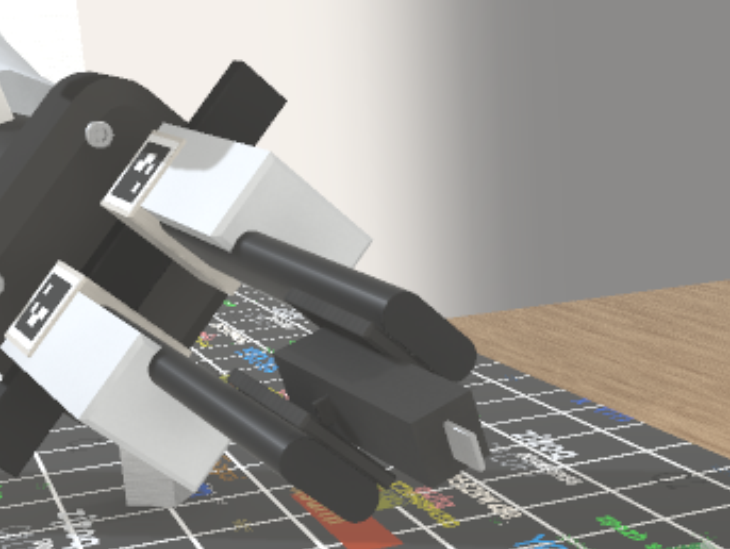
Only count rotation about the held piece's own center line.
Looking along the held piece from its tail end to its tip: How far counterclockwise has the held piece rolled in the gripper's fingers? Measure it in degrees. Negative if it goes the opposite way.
+31
